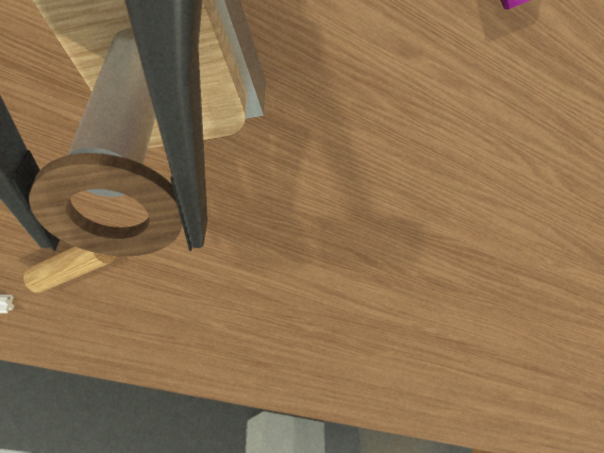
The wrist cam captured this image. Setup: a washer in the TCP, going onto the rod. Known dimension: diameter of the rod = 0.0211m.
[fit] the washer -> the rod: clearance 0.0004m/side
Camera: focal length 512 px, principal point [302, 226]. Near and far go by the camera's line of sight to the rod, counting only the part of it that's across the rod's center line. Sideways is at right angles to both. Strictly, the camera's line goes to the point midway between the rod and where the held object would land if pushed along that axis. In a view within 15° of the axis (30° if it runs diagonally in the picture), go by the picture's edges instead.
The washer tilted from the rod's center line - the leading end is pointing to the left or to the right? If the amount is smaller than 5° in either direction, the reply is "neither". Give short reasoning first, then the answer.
Leading end at [111, 203]
10 mm back along its center line: [104, 232]
If it were straight, that would be at [103, 232]
The difference has a component of 1.0 px to the right
At about 3.97 px/mm, that's 1.0 / 3.97 = 0.3 mm
Its back end leans asin(0.3 / 10) = 2° that way, so its leading end points to the left
Answer: neither
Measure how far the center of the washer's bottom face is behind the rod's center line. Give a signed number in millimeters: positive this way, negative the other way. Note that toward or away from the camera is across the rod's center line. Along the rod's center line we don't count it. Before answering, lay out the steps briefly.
Leading end at [111, 203], rod at [102, 173]
Gap along the axis ≈ 12.0 mm
Pushed straight on, it lands at [120, 172]
Its miss has a component of 6.6 px toward the viewer
Scale that way ≈ 2.18 px/mm
Offset = 6.6 / 2.18 = 3.0 mm
Answer: -3.0
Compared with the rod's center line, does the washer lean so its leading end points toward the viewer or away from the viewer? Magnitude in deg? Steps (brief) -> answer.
If it were straight, the washer would be seen about 53° from end-on
It's seen about 52° from end-on
Its back end leans 53 - 52 = 1° toward the viewer, so its leading end points away from the viewer
Answer: Away, 1°
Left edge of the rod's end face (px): [64, 162]
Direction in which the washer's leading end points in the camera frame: [-0.03, -0.79, 0.61]
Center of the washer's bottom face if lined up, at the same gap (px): [92, 204]
